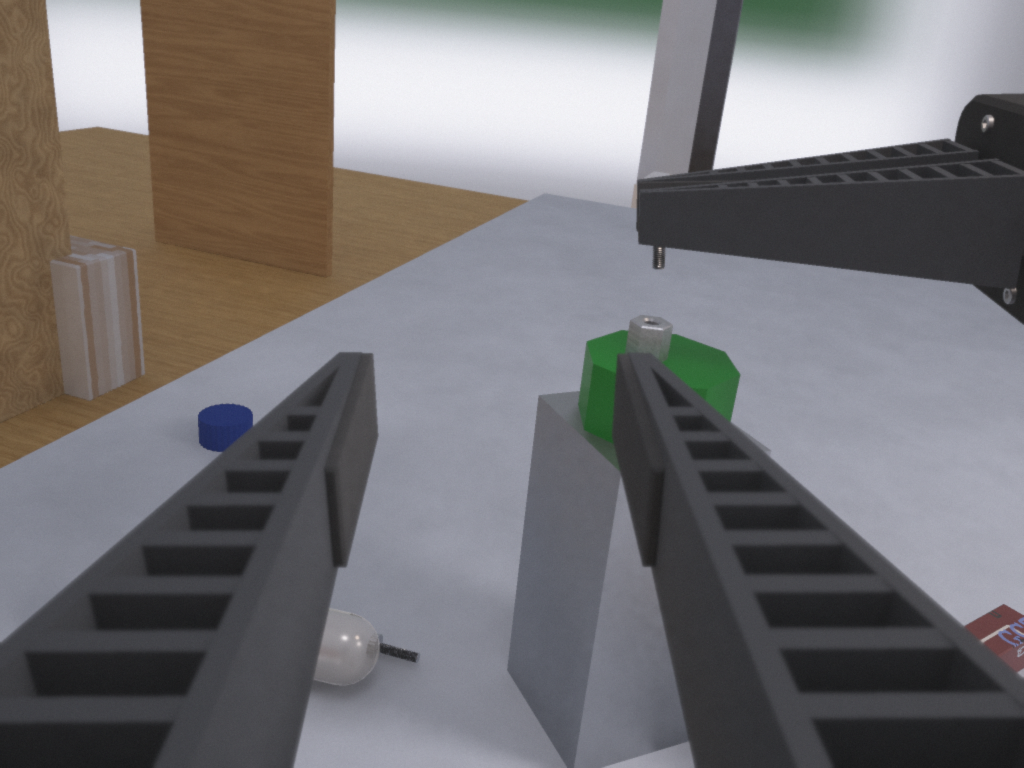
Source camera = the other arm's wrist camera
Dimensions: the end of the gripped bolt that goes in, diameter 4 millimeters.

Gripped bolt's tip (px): [658, 267]
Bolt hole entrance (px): [651, 321]
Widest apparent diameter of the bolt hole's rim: 15 px
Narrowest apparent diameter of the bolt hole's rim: 5 px
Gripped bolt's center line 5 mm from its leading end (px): [658, 251]
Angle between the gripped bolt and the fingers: 90°
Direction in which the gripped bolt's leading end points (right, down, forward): [0.03, 0.92, 0.39]
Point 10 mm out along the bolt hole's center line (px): [656, 290]
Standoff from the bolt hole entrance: 16.0 mm
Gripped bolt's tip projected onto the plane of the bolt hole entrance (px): [650, 318]
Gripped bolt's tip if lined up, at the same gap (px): [660, 270]
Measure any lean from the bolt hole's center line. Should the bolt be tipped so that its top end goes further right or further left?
right
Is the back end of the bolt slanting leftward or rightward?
It slants leftward.
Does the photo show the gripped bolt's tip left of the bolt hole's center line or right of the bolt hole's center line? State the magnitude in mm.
Left, 0.6 mm
